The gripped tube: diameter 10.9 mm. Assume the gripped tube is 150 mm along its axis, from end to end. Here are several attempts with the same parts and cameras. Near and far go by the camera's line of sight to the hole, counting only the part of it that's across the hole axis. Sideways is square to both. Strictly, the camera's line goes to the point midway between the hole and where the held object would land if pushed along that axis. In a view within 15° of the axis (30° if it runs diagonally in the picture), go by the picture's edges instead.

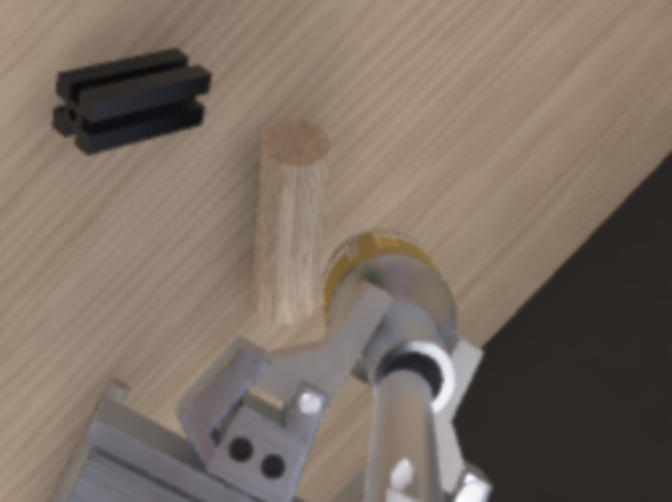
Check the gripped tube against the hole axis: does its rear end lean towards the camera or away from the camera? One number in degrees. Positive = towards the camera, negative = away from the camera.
7
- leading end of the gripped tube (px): [403, 398]
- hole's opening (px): [413, 381]
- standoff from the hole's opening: 11 mm

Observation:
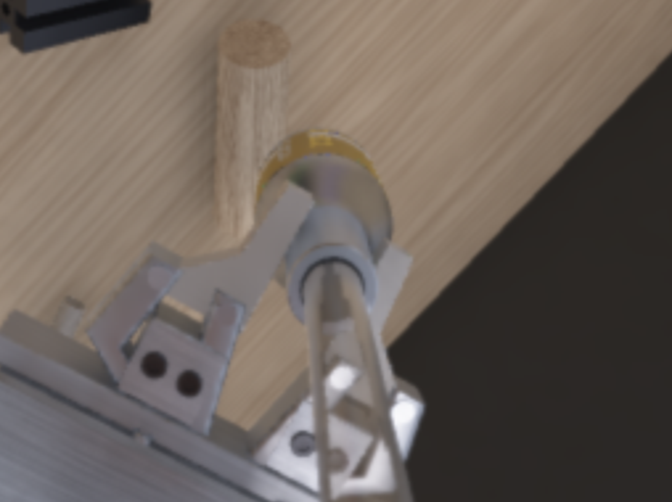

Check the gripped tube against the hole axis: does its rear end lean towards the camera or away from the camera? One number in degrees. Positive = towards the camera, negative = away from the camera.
0

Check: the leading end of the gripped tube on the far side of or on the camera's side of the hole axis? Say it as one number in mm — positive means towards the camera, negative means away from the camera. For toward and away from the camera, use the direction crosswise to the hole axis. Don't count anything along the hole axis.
0
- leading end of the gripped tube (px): [332, 291]
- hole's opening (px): [332, 289]
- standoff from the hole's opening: 1 mm

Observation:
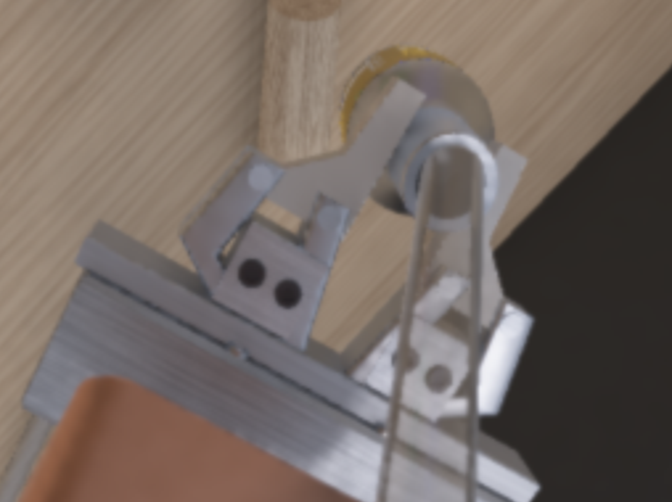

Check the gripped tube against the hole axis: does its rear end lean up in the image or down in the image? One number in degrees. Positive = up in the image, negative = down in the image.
-10

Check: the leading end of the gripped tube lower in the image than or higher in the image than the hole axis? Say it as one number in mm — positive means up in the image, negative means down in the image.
2
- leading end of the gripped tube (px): [452, 176]
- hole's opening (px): [450, 183]

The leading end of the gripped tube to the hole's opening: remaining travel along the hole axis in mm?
Hard to tell from nearly end-on: about 0 to 20 mm. A side view would settle it.

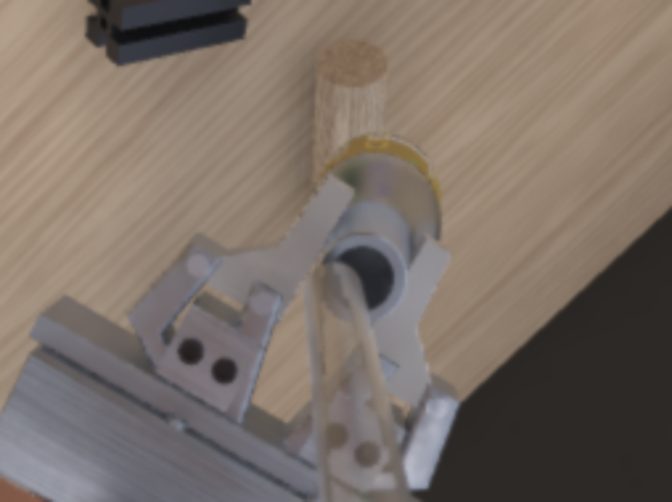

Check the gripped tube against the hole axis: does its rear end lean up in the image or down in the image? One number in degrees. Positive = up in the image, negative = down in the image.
-2

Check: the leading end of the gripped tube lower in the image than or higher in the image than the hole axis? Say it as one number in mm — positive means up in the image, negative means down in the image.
-1
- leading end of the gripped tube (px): [332, 291]
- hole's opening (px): [361, 279]

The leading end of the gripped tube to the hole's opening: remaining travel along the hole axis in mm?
Hard to tell from nearly end-on: about 0 to 24 mm. A side view would settle it.

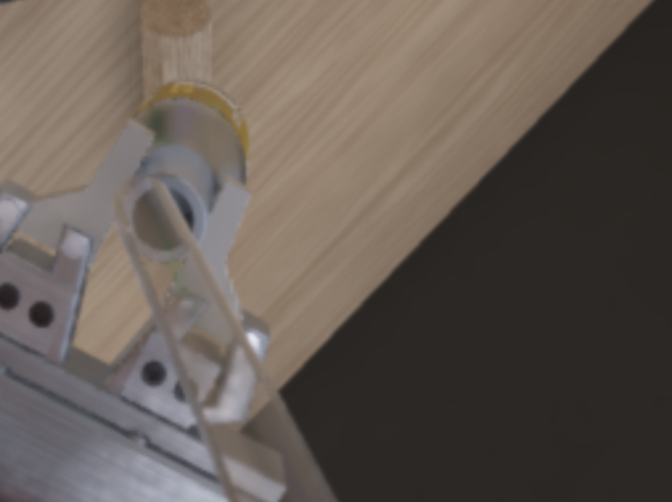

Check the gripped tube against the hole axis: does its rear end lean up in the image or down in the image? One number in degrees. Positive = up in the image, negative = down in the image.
-7

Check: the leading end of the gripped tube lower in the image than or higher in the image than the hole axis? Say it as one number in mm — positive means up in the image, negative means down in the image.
8
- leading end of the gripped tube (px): [142, 207]
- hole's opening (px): [163, 219]

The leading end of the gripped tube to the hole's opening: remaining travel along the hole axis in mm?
Hard to tell from nearly end-on: about 20 to 45 mm. A side view would settle it.

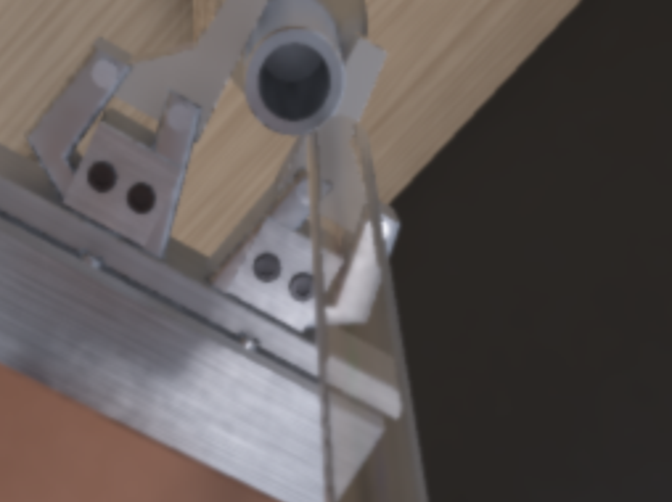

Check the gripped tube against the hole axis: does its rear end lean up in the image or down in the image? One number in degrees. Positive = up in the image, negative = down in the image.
-6

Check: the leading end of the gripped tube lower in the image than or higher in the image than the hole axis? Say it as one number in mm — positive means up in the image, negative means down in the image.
-10
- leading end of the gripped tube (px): [338, 147]
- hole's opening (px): [294, 82]

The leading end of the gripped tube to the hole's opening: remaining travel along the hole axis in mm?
Hard to tell from nearly end-on: about 0 to 18 mm. A side view would settle it.

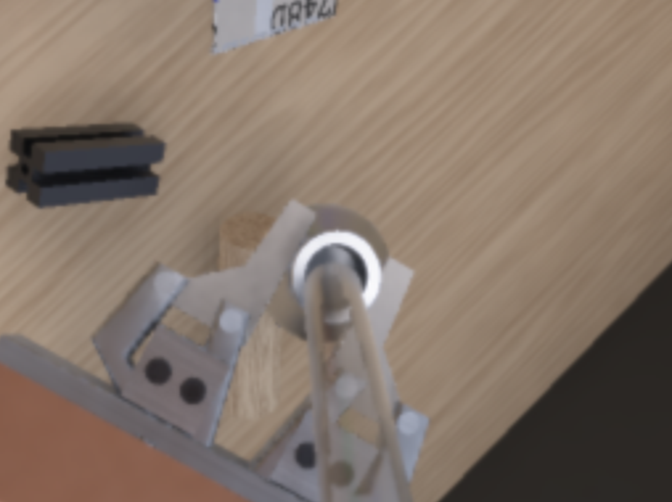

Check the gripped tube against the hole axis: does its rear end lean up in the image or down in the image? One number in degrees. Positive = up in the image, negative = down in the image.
-14

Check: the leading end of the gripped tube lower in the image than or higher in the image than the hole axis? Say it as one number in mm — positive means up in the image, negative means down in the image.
-3
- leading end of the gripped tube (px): [332, 291]
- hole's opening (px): [336, 277]

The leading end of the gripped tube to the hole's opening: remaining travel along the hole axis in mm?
Hard to tell from nearly end-on: about 0 to 24 mm. A side view would settle it.
